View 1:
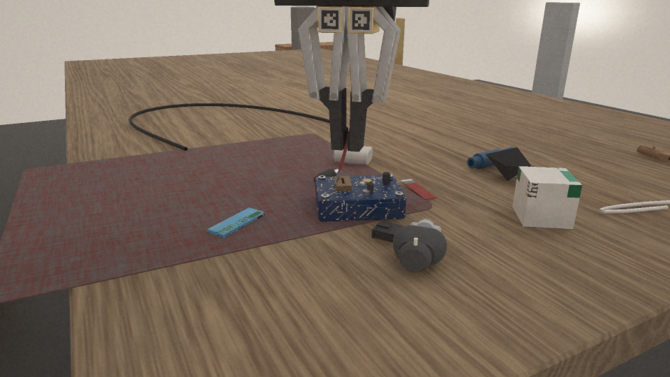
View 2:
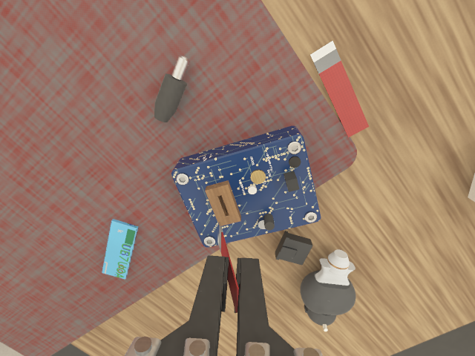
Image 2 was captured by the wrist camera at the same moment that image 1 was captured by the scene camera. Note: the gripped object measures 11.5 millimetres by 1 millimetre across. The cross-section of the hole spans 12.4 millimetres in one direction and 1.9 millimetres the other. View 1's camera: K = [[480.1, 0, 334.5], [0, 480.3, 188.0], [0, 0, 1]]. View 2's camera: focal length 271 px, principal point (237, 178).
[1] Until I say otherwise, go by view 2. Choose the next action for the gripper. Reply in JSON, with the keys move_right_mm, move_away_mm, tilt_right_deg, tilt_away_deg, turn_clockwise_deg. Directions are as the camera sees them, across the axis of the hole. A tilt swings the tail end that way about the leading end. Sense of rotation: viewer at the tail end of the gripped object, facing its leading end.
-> {"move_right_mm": 0.3, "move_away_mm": -13.3, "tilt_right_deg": -13, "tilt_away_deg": 6, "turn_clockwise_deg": -21}
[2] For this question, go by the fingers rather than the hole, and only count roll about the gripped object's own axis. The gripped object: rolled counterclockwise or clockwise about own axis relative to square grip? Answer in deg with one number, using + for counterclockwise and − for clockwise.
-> 1
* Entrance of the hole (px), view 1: (342, 180)
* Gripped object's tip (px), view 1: (336, 181)
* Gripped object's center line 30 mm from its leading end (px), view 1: (346, 146)
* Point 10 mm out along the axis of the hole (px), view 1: (343, 169)
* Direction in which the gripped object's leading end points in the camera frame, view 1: [-0.24, 0.91, 0.35]
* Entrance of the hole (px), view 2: (223, 206)
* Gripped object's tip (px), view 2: (218, 231)
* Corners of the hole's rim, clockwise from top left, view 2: (217, 196), (221, 195), (228, 215), (225, 216)
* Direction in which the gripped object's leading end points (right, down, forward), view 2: [-0.20, -0.35, 0.91]
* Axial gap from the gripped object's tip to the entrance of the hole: 4 mm
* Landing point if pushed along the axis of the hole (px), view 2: (219, 227)
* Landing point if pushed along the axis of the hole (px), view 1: (336, 186)
